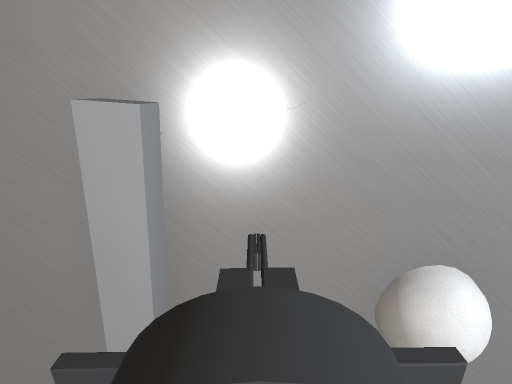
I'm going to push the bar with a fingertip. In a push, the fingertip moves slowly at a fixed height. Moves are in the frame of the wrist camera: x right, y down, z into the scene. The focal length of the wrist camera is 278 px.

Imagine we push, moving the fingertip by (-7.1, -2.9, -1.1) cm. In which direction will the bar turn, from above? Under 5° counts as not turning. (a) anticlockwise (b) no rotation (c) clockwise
a

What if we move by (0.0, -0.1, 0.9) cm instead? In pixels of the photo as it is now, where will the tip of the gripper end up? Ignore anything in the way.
(256, 237)

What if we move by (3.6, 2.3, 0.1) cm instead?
(319, 281)
